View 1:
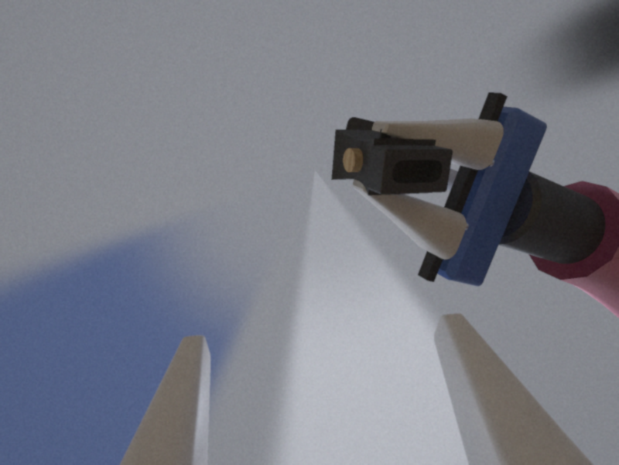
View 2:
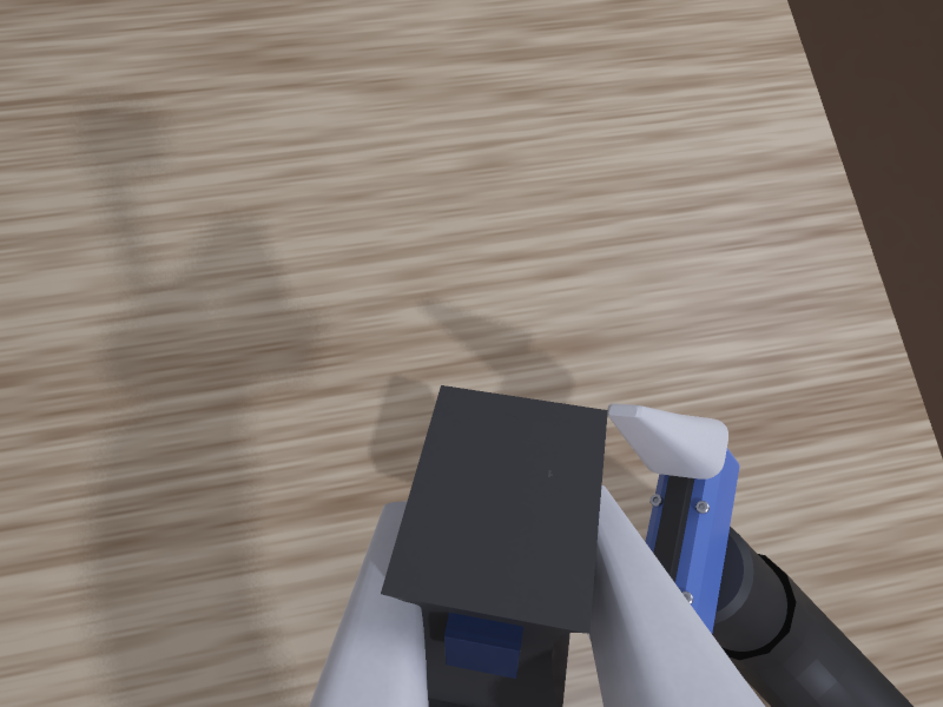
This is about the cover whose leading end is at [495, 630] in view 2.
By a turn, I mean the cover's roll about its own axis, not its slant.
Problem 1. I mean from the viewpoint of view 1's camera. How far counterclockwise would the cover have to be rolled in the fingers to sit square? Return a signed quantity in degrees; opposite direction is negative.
-17

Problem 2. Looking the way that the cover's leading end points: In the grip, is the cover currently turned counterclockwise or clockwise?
clockwise

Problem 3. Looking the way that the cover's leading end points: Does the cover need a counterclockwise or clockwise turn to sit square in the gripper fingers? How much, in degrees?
counterclockwise, 17 deg
